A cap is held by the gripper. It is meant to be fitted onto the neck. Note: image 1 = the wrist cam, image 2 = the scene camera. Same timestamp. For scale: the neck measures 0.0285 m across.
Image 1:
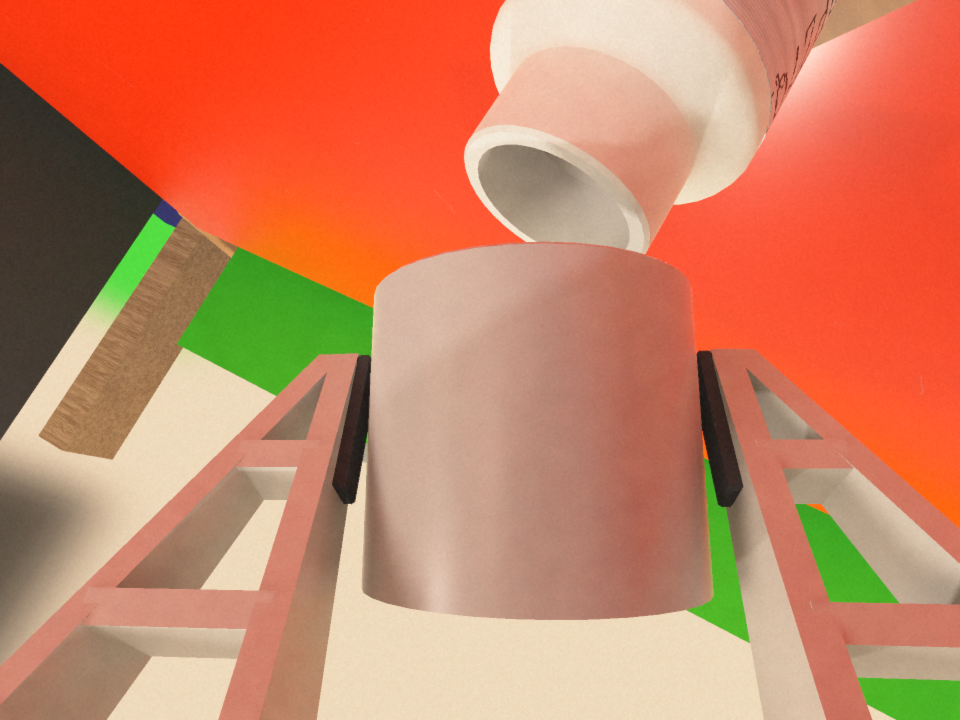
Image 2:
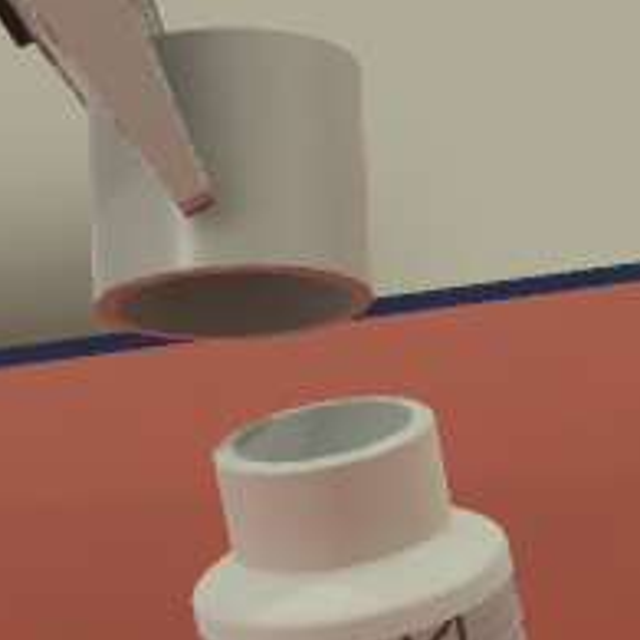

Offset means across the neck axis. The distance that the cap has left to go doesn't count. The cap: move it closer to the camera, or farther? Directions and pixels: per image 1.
Farther
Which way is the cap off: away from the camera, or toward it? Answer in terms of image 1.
toward
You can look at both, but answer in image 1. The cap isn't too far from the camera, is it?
No, it isn't.
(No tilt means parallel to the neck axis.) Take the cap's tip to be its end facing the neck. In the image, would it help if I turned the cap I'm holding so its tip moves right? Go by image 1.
Yes
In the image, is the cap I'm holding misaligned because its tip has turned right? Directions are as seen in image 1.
No
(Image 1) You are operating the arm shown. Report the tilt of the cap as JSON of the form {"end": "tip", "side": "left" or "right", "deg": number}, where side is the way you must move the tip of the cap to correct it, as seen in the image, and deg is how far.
{"end": "tip", "side": "right", "deg": 30}
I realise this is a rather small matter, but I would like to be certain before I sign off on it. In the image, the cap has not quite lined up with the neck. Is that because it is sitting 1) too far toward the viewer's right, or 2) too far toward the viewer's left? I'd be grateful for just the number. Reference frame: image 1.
1
